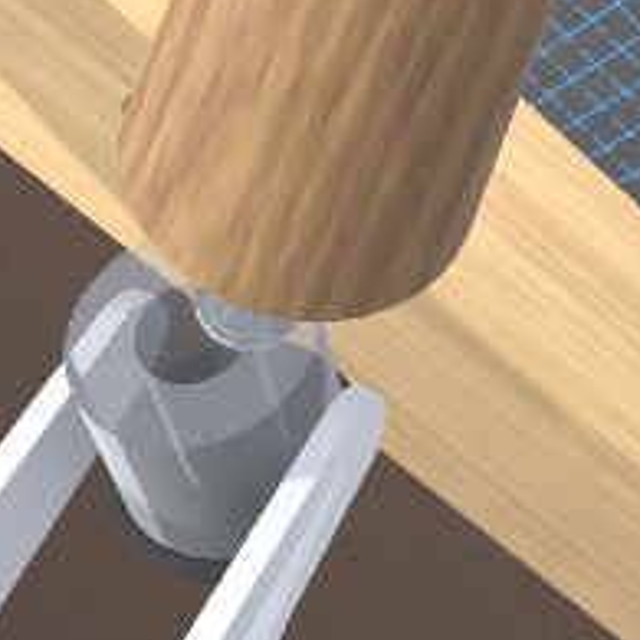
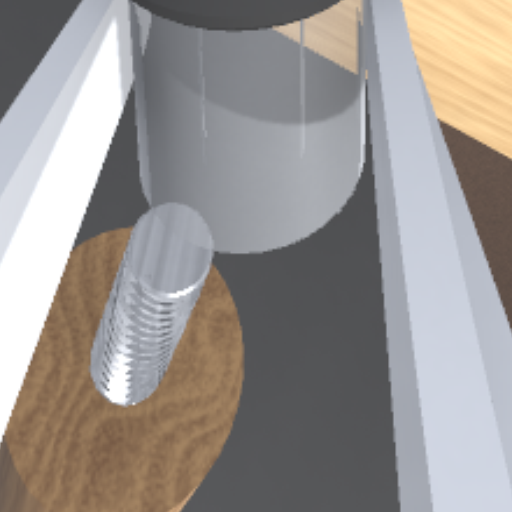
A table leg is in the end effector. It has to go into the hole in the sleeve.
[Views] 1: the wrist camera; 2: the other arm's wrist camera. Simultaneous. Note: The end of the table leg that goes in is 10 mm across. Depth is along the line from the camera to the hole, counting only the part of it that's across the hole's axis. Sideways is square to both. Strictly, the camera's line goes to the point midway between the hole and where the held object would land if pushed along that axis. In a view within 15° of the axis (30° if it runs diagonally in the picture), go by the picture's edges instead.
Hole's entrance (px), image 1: [192, 331]
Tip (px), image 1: [247, 304]
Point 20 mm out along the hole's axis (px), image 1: [150, 216]
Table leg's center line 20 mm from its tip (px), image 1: [295, 182]
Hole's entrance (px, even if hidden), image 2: [254, 143]
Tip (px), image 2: [172, 246]
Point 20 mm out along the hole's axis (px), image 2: [257, 287]
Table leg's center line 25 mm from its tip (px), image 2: [126, 363]
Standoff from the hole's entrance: 12.9 mm
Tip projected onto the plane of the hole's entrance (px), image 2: [166, 150]
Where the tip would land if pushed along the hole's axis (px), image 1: [270, 375]
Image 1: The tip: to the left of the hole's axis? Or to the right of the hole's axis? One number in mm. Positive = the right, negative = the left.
+5.5
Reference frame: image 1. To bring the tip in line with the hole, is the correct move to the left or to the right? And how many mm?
5.5 mm left
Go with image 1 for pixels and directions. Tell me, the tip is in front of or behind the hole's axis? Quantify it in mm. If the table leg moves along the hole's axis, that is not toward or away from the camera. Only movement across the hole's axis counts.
7.8 mm in front
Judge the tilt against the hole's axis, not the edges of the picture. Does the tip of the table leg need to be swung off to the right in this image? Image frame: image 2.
No.
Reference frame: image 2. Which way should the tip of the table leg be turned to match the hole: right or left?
Left
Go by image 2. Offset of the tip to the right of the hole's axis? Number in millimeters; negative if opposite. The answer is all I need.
-9.5
